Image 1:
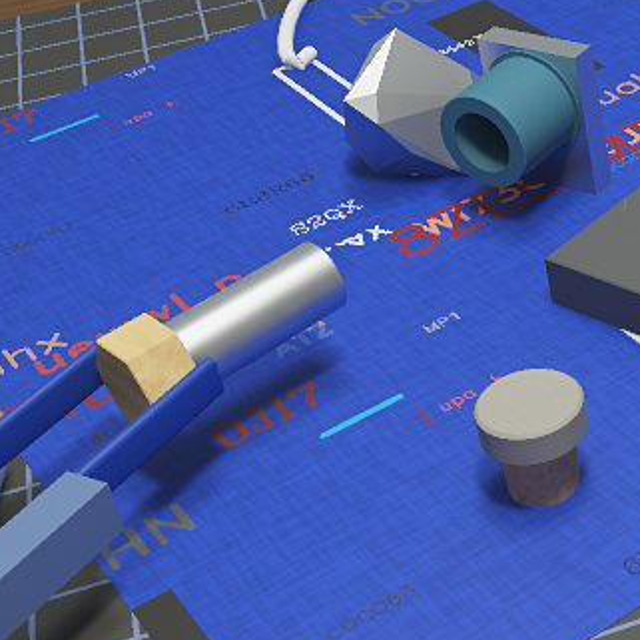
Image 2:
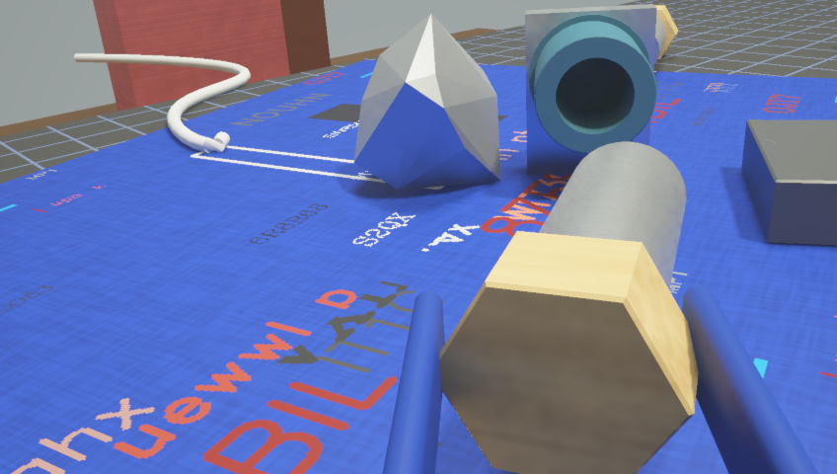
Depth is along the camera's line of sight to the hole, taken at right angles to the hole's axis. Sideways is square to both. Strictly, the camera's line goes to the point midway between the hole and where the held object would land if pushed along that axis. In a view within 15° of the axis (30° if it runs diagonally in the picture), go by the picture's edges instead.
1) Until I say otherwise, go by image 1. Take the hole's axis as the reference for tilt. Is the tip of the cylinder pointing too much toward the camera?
Yes

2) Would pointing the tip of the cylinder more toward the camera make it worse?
Yes

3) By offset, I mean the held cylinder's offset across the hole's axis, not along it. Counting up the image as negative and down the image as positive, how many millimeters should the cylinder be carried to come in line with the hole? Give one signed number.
-1 mm

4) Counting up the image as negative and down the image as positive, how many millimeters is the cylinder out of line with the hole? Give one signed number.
+1 mm

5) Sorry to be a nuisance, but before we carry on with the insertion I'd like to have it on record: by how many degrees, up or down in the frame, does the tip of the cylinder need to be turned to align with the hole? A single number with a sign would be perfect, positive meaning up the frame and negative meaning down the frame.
+8°

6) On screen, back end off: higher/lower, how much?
Higher, 8°
